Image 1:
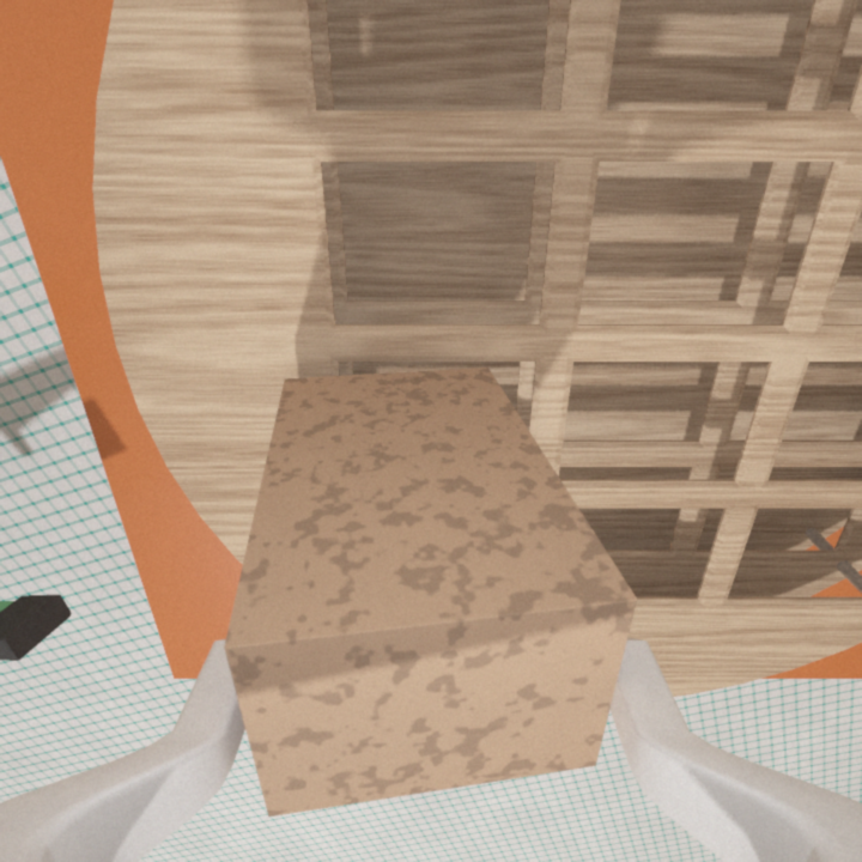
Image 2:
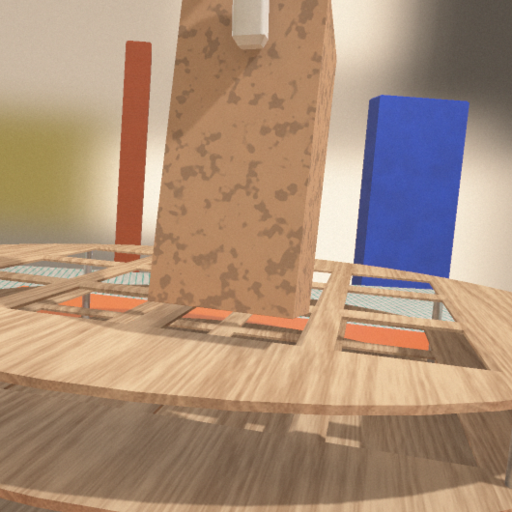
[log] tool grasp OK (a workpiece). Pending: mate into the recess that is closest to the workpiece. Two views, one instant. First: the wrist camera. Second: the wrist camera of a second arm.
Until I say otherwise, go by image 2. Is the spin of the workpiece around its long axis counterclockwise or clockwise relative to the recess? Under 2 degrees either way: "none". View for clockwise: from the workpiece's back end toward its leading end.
none
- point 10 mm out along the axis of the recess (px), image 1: x=437, y=443
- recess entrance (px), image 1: x=436, y=426
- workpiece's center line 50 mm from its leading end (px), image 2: x=255, y=145

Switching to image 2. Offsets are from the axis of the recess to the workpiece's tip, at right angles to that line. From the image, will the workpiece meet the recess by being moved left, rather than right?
No

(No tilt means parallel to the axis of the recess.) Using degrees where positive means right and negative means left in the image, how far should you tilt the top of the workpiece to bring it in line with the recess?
-2.0°

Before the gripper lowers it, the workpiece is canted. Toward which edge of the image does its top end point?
Right
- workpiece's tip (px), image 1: x=391, y=436
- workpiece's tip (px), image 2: x=236, y=307
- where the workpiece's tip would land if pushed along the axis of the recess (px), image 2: x=235, y=324

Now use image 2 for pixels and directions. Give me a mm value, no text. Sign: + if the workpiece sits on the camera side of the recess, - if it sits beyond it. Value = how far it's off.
13.0

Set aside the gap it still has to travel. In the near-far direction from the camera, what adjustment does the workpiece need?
Move it farther from the camera.
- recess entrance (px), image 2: x=242, y=317
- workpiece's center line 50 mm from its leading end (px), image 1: x=411, y=551
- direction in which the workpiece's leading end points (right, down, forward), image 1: [-0.15, -0.47, 0.87]
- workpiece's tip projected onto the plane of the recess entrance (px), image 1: x=392, y=427

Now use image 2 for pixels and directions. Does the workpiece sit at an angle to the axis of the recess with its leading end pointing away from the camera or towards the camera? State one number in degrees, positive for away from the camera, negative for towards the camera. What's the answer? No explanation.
-8.2

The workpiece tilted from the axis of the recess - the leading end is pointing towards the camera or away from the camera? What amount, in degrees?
towards, 8.2 degrees
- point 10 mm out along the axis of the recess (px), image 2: x=244, y=286
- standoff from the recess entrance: 5.3 mm

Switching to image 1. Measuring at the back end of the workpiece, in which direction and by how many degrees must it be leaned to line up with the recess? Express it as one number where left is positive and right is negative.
+8.4°
